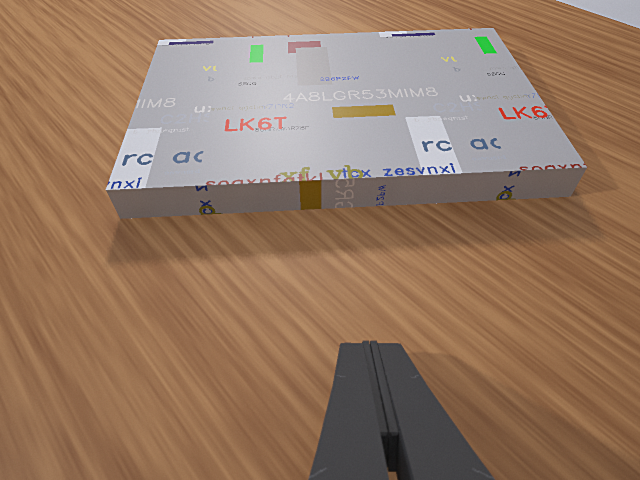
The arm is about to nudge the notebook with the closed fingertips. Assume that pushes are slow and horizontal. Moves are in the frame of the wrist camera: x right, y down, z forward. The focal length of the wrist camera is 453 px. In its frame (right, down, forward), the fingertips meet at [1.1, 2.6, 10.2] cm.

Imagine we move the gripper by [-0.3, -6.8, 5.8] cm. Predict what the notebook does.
It slides along with almost no turn.

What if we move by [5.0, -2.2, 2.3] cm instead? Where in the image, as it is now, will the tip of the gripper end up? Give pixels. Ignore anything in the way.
[542, 253]

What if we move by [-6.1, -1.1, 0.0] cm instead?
[98, 307]

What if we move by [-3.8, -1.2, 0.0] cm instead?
[201, 302]
